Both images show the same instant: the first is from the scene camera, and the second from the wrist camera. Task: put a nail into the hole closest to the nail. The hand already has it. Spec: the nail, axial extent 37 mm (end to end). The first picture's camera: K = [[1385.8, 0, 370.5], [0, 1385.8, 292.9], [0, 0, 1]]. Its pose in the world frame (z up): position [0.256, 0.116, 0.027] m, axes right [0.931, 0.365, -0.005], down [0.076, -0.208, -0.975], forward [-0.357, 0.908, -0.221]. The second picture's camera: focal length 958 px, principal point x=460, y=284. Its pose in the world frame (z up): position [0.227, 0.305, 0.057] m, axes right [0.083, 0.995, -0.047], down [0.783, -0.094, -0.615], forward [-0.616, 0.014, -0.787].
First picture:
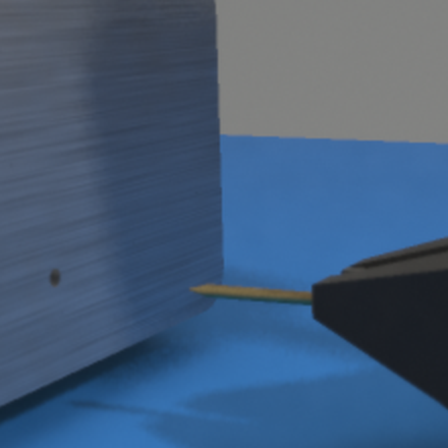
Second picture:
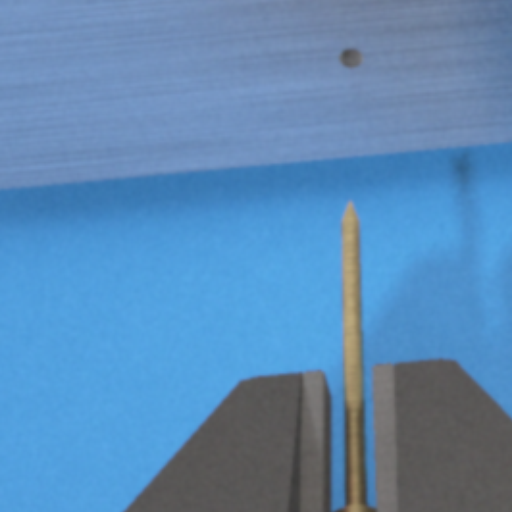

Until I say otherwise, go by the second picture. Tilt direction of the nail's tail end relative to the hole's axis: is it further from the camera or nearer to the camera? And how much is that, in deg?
0°
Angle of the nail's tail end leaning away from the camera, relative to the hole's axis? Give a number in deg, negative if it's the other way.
0
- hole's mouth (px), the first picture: x=55, y=277
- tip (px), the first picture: x=189, y=289
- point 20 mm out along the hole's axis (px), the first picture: x=166, y=287
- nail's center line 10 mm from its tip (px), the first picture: x=249, y=293
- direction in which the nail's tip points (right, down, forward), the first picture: [-0.93, -0.07, 0.36]
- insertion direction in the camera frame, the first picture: [-0.93, -0.08, 0.36]
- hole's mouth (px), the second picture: x=351, y=58
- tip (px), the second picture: x=350, y=202
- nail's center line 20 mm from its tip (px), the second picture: x=353, y=357
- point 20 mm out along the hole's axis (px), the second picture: x=353, y=174
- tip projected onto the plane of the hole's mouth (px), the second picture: x=347, y=58
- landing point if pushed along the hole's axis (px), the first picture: x=53, y=277
